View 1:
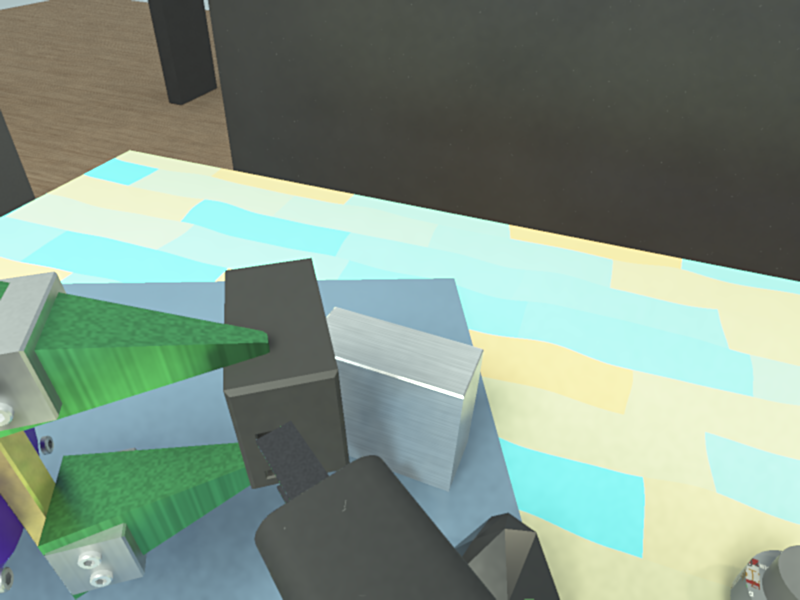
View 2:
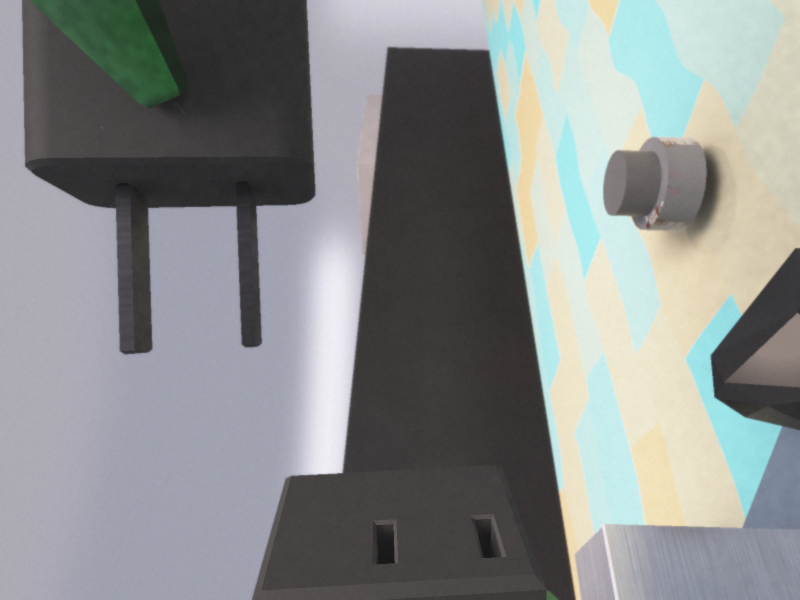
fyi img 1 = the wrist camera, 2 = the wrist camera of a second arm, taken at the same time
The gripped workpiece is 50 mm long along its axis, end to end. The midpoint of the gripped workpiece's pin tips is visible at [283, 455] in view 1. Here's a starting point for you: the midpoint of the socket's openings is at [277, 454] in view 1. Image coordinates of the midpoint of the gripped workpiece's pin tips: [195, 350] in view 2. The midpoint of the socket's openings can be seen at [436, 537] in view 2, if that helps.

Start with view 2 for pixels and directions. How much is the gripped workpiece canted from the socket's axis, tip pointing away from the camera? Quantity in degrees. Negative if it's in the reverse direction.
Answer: -19.5
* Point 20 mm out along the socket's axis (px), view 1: [284, 529]

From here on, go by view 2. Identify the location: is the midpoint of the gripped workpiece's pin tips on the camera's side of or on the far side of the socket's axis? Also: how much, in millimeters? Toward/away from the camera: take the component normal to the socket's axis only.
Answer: 7 mm to the far side

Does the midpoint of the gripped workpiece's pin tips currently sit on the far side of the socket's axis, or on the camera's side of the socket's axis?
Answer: Far side
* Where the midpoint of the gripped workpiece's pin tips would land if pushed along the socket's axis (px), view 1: [274, 362]
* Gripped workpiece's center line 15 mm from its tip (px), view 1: [324, 520]
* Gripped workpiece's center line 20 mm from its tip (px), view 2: [189, 178]

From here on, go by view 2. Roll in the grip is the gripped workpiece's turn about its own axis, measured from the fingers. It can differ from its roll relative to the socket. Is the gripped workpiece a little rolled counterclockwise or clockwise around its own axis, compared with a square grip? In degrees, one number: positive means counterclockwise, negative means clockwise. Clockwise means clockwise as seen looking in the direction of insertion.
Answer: 6.8

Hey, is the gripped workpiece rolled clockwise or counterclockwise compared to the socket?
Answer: Counterclockwise

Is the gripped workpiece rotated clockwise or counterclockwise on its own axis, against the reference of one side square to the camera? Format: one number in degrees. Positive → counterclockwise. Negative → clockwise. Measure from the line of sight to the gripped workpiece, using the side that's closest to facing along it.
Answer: -12.5
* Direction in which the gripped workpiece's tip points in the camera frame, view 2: [0.05, 1.00, -0.05]
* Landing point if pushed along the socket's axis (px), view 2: [222, 531]
